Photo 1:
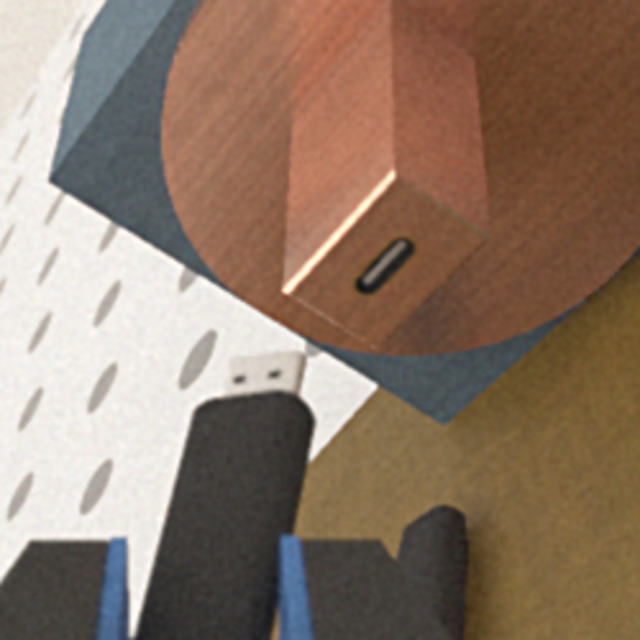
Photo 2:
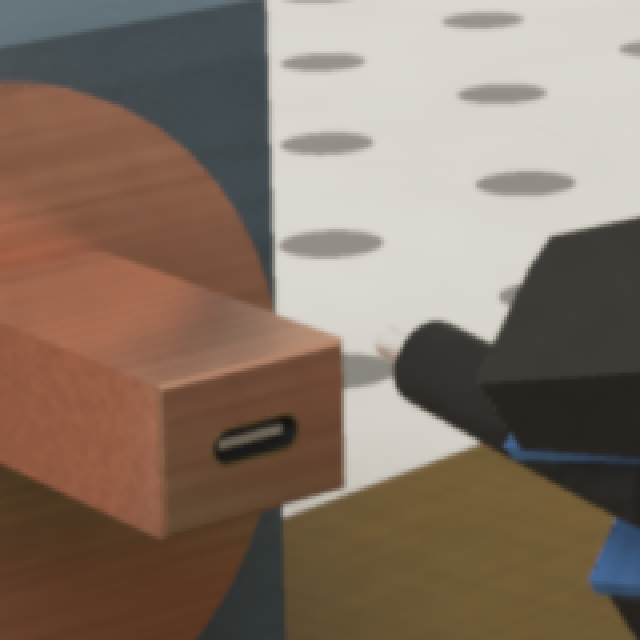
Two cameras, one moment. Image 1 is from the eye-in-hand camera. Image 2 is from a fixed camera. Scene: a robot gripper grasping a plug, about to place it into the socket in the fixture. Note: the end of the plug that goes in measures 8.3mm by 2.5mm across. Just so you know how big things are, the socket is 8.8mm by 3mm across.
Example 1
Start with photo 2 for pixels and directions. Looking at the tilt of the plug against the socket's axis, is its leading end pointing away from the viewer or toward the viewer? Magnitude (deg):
Away, 11 degrees
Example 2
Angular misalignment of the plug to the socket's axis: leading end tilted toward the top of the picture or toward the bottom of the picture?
Up
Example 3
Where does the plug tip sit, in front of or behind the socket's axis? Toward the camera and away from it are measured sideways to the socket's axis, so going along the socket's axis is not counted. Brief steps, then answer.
Photo 2: leading end at (416, 355), socket at (255, 439)
Photo 1: leading end at (267, 360), socket at (384, 266)
Let g be the gap along the axis, d the offset away from photo 2's camera, and s the offset downward in photo 2
s ≈ -10.9 mm
In photo 2 it looks 9.0 mm out along the axis: 0.63 g + 0.77 d + 0.02 s = 9.0
In photo 1 it looks 8.3 mm out along the axis: 0.59 g - 0.29 d + 0.76 s = 8.3
Solving: g = 24.2 mm, d = -7.9 mm
=> In front
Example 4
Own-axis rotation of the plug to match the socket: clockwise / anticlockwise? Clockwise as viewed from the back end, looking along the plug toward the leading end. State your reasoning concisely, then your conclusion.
Across its leading end, its midline runs from (408, 370) to (424, 341)
Matched to the socket, that would run from (417, 371) to (416, 340)
So it's rolled about 33° clockwise
=> Anticlockwise
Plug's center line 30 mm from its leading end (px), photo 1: (207, 615)
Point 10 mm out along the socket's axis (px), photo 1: (385, 323)
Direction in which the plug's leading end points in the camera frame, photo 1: [0.20, -0.84, 0.51]
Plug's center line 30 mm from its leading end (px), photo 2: (614, 460)
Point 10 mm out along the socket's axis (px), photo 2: (326, 468)
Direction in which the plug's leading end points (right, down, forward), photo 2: [-0.36, -0.35, 0.86]
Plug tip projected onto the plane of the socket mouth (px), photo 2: (232, 290)
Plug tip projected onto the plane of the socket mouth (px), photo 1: (277, 214)
